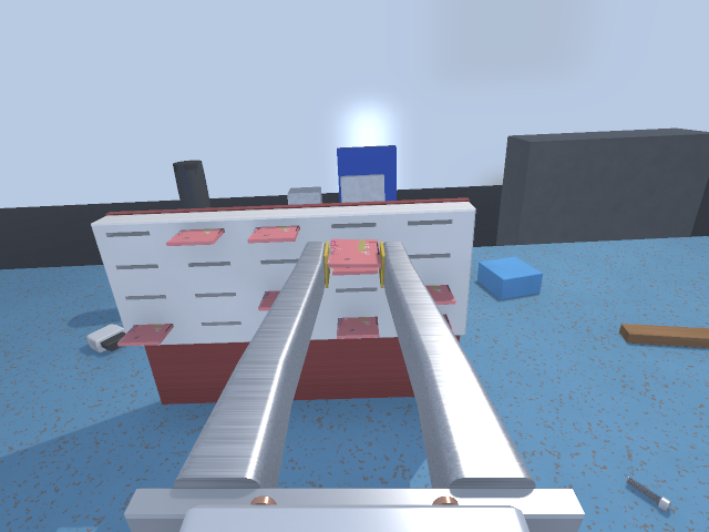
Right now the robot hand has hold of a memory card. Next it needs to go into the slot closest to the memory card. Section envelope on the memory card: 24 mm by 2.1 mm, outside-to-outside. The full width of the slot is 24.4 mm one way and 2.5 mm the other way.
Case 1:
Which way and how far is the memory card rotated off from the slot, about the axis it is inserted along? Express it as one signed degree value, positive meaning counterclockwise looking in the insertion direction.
-2.3°
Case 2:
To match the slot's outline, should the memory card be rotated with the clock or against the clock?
against
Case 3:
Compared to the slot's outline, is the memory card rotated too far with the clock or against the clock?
with
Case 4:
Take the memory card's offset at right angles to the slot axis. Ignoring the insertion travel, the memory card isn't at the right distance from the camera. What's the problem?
It's too far from the camera.
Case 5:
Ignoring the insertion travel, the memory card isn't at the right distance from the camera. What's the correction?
Bring it closer to the camera.
